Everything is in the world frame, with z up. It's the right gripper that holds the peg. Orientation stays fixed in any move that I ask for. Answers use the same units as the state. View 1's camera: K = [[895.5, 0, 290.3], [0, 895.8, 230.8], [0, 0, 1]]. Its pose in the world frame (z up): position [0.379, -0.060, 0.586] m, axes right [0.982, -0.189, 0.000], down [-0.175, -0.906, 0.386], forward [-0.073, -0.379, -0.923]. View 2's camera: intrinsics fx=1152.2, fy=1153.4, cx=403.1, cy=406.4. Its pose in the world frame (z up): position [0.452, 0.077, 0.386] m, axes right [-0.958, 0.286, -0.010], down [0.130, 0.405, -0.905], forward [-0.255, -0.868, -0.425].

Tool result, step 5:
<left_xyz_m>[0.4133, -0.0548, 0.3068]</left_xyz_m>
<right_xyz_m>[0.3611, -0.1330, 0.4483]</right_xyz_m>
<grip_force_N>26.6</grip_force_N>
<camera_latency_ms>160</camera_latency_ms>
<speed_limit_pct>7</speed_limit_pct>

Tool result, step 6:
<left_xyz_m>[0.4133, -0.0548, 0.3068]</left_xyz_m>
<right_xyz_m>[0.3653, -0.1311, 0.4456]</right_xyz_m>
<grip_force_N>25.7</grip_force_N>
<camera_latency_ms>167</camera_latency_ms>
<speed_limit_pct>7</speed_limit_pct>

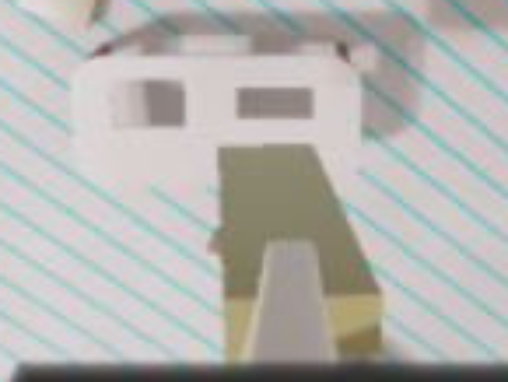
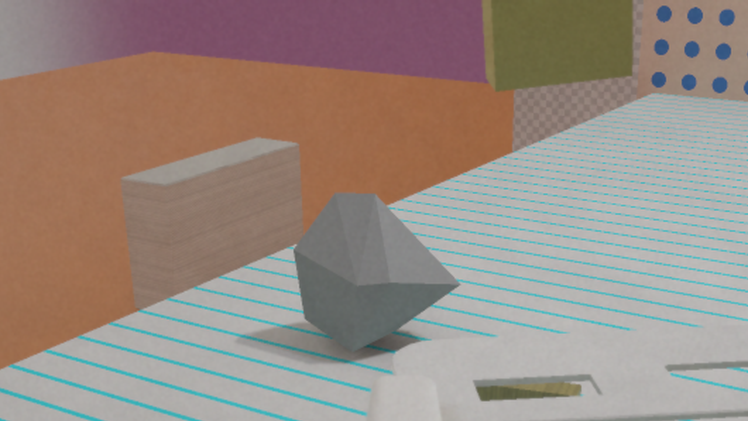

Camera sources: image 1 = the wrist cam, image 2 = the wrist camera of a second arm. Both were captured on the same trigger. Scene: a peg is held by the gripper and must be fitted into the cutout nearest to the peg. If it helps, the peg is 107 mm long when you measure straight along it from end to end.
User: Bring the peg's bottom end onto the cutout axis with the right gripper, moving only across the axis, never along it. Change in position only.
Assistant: [0.0015, -0.0003, 0.0000]

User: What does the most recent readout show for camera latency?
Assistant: 167 ms

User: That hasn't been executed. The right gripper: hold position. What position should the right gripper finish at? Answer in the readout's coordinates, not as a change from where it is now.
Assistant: [0.3653, -0.1311, 0.4456]
